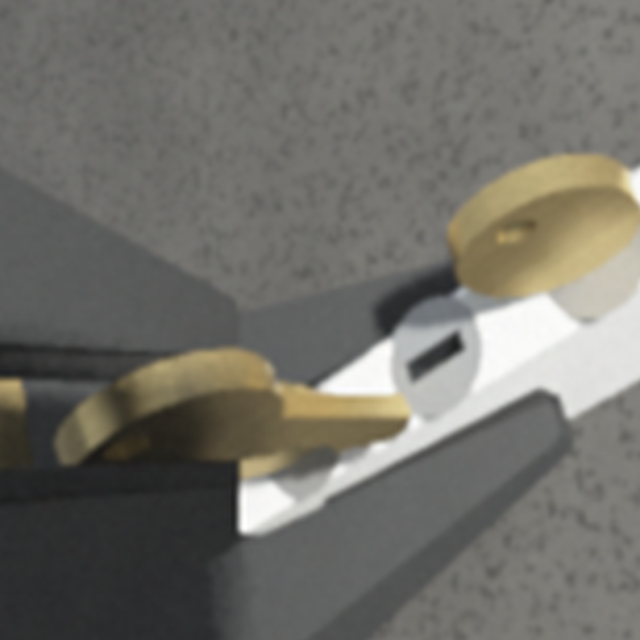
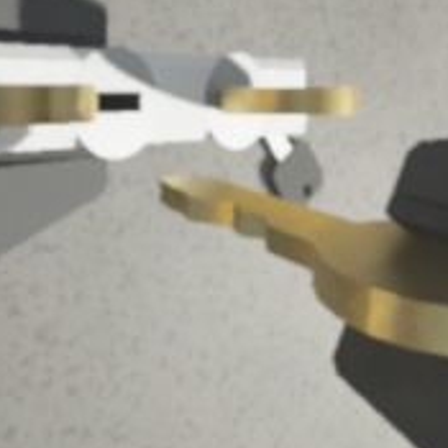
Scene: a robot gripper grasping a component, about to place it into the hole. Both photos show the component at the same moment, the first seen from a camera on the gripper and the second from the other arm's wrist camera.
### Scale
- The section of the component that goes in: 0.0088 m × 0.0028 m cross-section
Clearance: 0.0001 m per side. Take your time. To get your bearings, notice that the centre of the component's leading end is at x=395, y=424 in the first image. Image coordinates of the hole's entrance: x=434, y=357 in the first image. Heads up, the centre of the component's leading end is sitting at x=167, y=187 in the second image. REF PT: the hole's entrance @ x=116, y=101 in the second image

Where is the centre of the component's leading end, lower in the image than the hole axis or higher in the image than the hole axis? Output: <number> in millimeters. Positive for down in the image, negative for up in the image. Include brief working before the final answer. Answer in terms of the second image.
Tip at x=167, y=187, hole at x=116, y=101
Gap along the axis ≈ 10.7 mm
Pushed straight in, it lands at x=111, y=180
Its miss has a component of 79.1 px down in the image
Scale that way ≈ 7.64 px/mm
Offset = 79.1 / 7.64 = 10.4 mm
Answer: 10.4
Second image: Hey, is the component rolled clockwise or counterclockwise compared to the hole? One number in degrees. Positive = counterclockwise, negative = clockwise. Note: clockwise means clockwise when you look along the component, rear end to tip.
4
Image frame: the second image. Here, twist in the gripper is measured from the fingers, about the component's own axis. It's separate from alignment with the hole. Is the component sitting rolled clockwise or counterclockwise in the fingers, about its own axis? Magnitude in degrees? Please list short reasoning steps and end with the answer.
Across its tip, its midline runs from x=167, y=199 to x=168, y=176
Square in the fingers, that would run from x=163, y=198 to x=172, y=177
So it's rolled about 30° counterclockwise
Answer: counterclockwise, 30°
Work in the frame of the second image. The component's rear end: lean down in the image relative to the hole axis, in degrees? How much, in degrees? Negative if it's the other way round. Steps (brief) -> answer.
Tip at x=167, y=187
30 mm back along its center line: x=393, y=265
If it were straight, that would be at x=396, y=216
The difference has a component of 49.9 px down in the image
At about 11.19 px/mm, that's 49.9 / 11.19 = 4.5 mm
Its rear end leans asin(4.5 / 30) = 9° that way, so its tip points up in the image
Answer: 9
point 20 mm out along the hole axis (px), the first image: x=321, y=326
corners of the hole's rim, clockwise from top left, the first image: x=404, y=363, x=458, y=328, x=466, y=350, x=411, y=385
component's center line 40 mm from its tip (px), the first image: x=117, y=428
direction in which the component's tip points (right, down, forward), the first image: [0.61, 0.00, 0.79]
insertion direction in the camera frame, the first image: [0.66, 0.14, 0.74]
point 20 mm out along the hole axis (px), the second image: x=230, y=102
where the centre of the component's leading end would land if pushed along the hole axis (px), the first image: x=453, y=435
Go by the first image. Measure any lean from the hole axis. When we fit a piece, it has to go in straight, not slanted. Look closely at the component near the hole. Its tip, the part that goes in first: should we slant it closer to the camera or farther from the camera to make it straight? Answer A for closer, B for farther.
A
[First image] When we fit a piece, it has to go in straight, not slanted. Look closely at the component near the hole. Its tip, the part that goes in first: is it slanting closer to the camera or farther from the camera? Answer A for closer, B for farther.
B
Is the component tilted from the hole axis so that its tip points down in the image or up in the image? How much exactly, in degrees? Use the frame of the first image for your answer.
up, 7°
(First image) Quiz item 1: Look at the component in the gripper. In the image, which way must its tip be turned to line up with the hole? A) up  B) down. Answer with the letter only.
B
